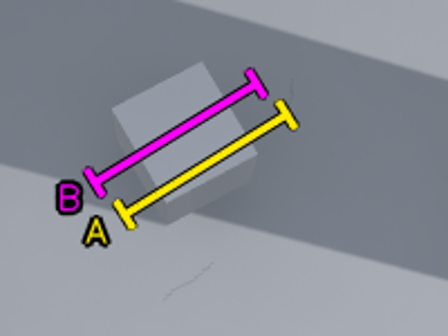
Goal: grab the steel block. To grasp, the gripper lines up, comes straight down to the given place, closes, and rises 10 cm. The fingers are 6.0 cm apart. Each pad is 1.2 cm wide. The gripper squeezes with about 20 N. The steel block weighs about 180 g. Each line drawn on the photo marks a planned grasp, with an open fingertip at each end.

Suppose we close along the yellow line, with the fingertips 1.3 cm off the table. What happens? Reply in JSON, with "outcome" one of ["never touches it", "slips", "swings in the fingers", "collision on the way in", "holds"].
{"outcome": "holds"}
